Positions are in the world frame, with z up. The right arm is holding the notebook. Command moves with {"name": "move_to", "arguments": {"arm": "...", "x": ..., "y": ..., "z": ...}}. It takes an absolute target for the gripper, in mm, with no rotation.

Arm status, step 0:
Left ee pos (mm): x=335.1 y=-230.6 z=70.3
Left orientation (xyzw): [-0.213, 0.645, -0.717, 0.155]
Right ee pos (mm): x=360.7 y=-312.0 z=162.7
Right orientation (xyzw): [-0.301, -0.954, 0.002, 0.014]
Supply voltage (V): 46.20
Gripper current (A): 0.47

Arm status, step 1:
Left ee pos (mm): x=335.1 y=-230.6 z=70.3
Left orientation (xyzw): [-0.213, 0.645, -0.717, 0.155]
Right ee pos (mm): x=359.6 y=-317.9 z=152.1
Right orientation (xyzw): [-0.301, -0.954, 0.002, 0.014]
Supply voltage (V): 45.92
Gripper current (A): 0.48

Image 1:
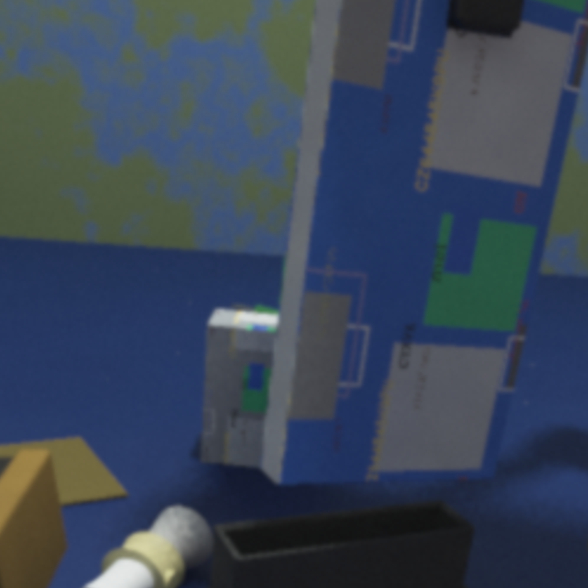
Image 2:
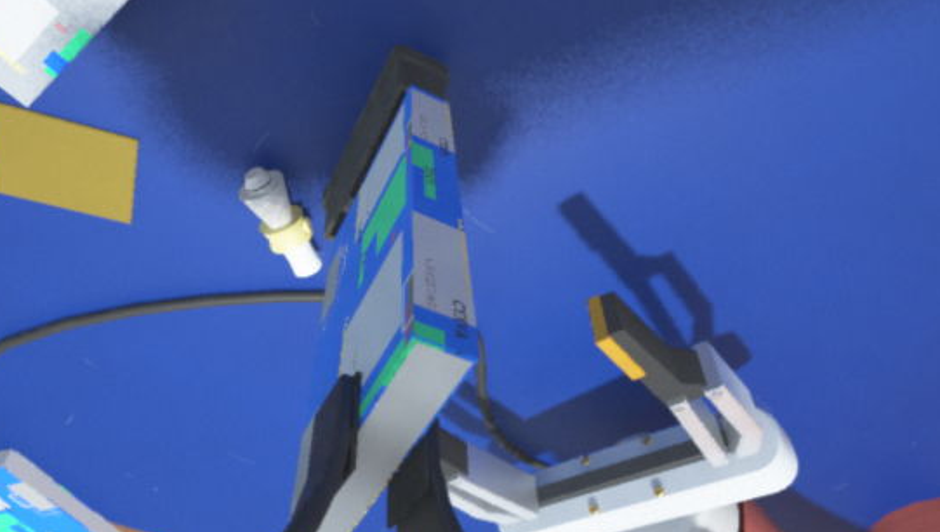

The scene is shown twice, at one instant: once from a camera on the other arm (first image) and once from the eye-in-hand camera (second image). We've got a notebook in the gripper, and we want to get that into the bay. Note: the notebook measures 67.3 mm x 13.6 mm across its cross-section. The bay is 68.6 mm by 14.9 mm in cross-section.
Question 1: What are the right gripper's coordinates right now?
x=359.6 y=-317.9 z=152.1
